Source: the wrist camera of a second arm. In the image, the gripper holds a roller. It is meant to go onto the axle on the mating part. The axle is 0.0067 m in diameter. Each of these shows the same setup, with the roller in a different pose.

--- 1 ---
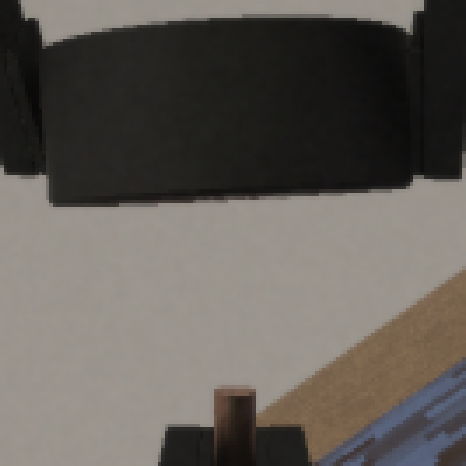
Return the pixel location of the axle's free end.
(234, 391)

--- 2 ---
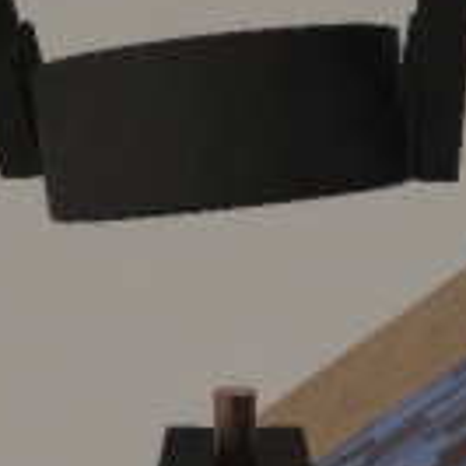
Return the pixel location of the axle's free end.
(234, 391)

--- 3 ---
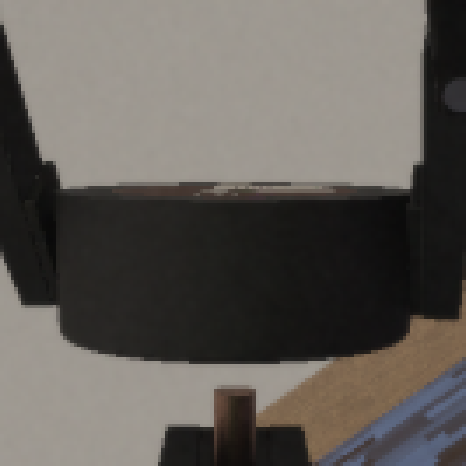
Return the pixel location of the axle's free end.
(234, 391)

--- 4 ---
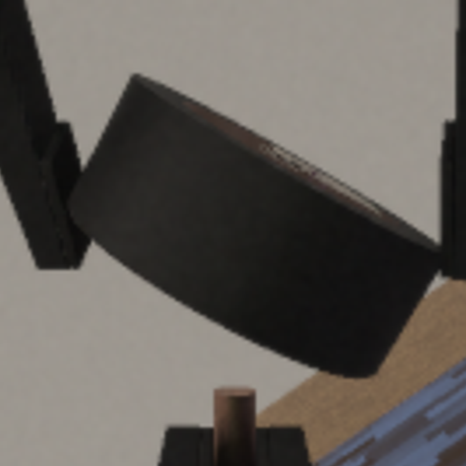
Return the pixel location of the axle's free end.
(234, 391)

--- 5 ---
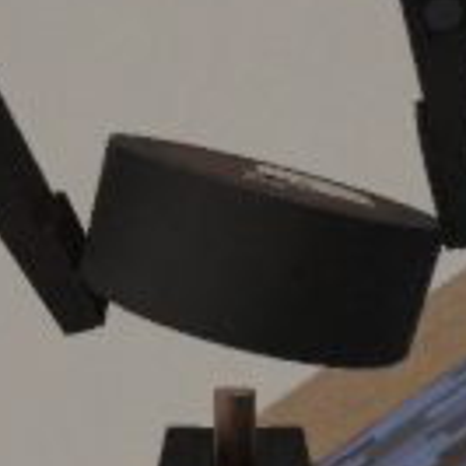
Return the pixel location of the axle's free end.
(234, 391)

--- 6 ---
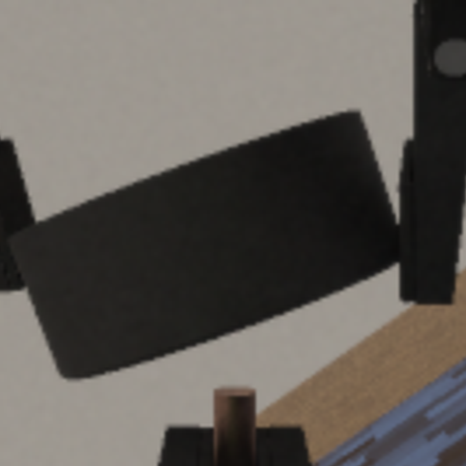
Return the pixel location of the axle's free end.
(234, 391)

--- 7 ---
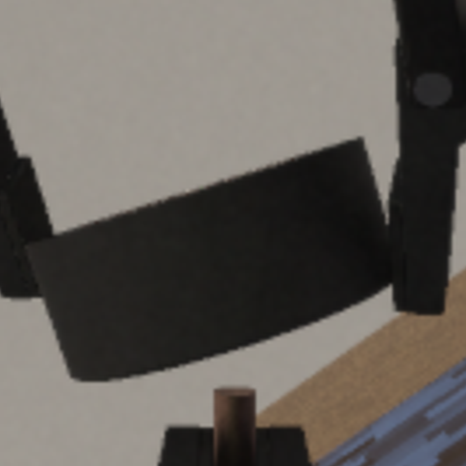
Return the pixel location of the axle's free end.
(234, 391)

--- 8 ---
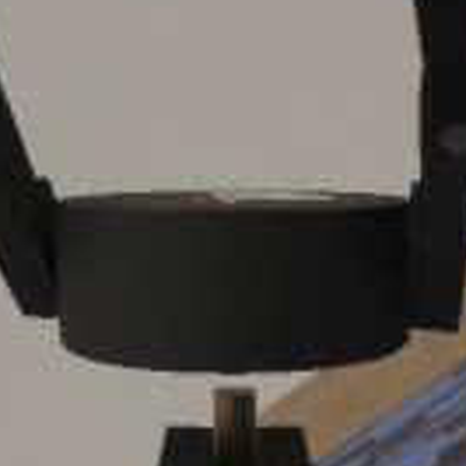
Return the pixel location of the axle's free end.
(234, 391)
